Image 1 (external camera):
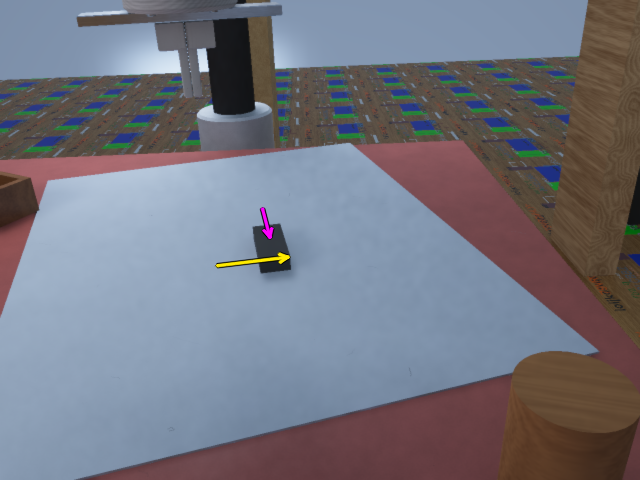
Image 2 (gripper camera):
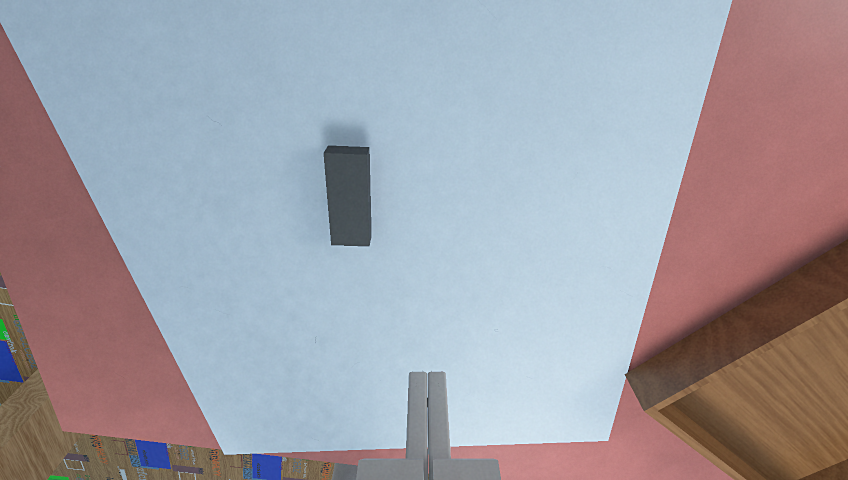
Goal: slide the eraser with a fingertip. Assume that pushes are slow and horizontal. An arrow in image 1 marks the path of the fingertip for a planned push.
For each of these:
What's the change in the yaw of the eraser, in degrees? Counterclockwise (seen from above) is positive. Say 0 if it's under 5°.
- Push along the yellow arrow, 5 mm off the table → 43
